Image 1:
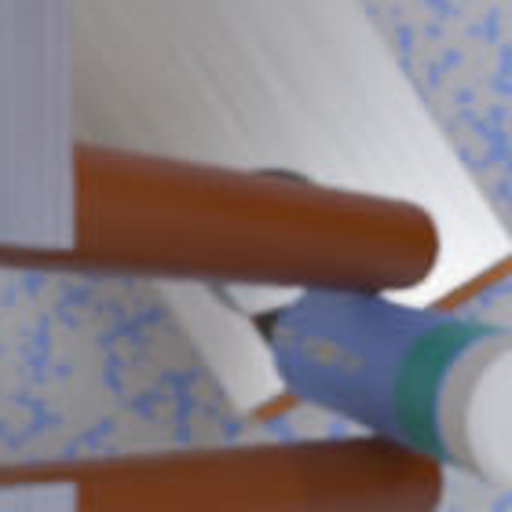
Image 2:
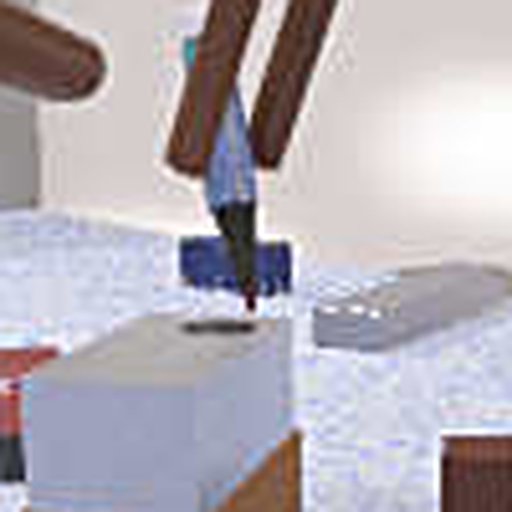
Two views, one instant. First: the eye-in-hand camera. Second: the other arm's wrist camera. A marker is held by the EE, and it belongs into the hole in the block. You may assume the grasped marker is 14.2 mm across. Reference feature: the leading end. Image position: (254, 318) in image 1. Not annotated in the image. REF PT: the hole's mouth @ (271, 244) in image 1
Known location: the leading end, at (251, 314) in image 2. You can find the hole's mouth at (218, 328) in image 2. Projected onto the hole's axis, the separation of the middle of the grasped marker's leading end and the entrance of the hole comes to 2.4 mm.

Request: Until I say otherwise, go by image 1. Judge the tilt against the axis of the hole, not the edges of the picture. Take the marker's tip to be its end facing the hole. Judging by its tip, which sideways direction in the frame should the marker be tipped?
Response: Right

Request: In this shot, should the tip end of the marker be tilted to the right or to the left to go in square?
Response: It should be tilted to the right.

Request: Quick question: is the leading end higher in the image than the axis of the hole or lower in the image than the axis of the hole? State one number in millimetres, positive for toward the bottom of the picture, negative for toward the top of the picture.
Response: 9.7

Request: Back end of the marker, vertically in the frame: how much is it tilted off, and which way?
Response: 7°, down

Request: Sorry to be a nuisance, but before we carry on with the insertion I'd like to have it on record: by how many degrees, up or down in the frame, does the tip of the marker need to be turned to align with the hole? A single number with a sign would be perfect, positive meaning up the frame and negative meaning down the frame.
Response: -7°
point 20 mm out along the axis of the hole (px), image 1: (256, 233)
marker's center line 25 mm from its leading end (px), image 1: (319, 341)
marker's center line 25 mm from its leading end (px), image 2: (236, 223)
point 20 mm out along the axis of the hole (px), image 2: (216, 251)
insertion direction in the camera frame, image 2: [0.00, 0.97, 0.23]
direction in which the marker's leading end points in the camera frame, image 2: [0.18, 0.97, -0.15]
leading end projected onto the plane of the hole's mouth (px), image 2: (252, 323)
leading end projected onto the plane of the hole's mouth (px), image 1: (256, 319)

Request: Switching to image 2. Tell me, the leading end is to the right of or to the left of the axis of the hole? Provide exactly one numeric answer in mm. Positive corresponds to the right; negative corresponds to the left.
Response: 8.8

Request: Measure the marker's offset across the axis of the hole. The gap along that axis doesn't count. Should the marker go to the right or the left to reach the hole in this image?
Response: The left
